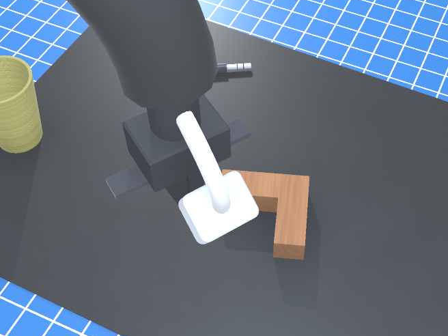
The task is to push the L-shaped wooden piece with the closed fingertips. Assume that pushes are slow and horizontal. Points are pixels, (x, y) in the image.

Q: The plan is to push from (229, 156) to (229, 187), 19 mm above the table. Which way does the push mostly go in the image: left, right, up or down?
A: down

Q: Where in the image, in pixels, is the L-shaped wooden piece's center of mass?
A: (273, 205)

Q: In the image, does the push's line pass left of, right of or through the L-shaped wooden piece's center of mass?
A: Left of it

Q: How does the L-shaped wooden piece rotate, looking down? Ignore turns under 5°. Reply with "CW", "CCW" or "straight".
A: CCW
